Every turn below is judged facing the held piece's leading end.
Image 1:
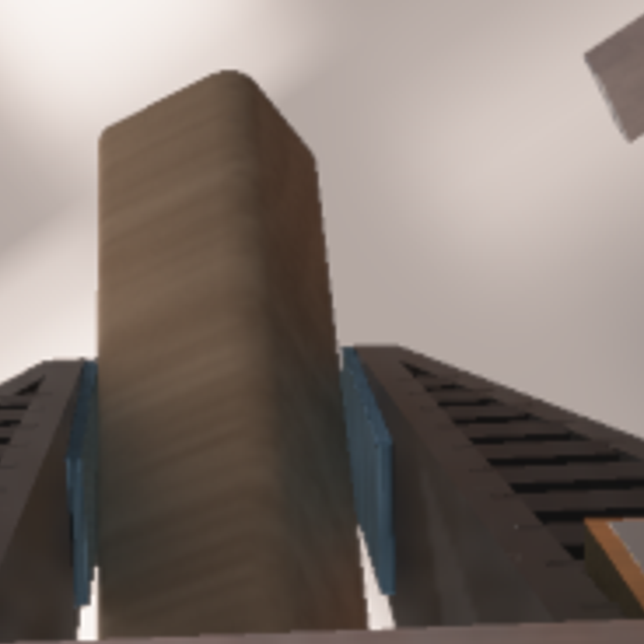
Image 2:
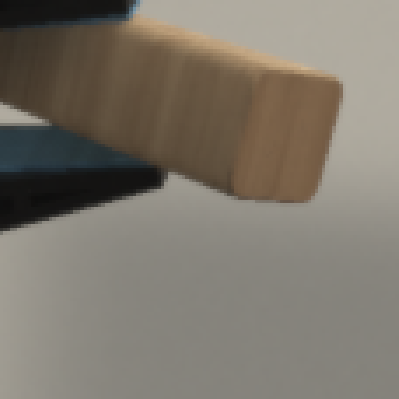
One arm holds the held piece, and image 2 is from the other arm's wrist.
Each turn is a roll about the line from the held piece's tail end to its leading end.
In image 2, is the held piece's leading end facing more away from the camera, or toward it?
toward
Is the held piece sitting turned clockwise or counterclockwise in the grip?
clockwise
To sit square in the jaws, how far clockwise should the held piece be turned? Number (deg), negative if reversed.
-30
